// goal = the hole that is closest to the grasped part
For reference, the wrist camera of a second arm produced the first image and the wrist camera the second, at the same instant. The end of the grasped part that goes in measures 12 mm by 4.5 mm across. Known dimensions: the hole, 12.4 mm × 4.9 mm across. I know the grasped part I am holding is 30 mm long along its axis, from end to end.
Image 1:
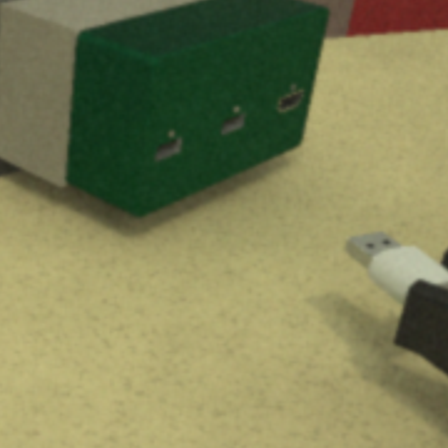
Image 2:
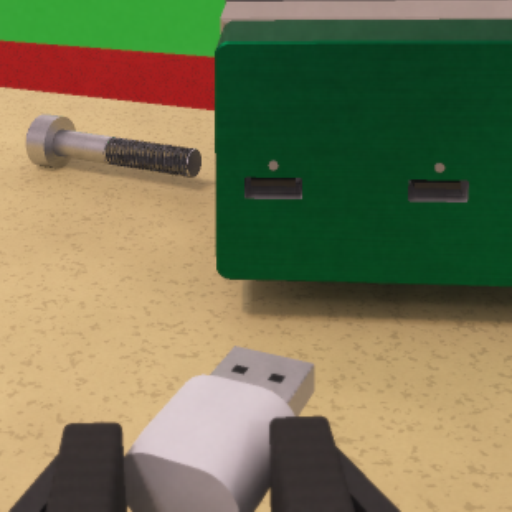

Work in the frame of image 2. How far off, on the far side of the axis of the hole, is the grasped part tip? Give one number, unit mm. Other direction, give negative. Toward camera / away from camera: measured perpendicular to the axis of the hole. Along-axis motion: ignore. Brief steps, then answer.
Image 2: tip at [274, 367], hole at [273, 188]
Image 1: tip at [363, 240], hole at [168, 149]
Let g be the gap along the axis, d the offset away from image 2's camera, and s the offset to the right in image 2
s ≈ -0.2 mm
In image 2 it looks 25.1 mm out along the axis: 0.32 g + 0.95 d = 25.1
In image 1 it looks 58.9 mm out along the axis: 0.84 g + 0.26 d + 0.47 s = 58.9
Solving: g = 69.3 mm, d = 3.1 mm
Answer: 3.1

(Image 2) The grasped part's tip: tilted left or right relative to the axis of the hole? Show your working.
Tip at [274, 367]
20 mm back along its center line: [212, 449]
If it were straight, that would be at [275, 455]
The difference has a component of 62.8 px left
At about 8.42 px/mm, that's 62.8 / 8.42 = 7.5 mm
Its back end leans asin(7.5 / 20) = 22° that way, so its tip points right
Answer: right
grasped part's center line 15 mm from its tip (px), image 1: [399, 268]
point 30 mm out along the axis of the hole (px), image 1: [247, 181]
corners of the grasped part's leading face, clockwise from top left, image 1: [347, 237], [382, 230], [378, 244], [343, 251]
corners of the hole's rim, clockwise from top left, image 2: [244, 177], [302, 178], [302, 199], [244, 198]
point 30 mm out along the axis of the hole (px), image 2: [273, 241]
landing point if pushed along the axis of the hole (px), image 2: [272, 201]
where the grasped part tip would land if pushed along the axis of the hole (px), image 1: [167, 157]

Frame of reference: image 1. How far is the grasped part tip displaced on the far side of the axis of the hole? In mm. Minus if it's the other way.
1.3
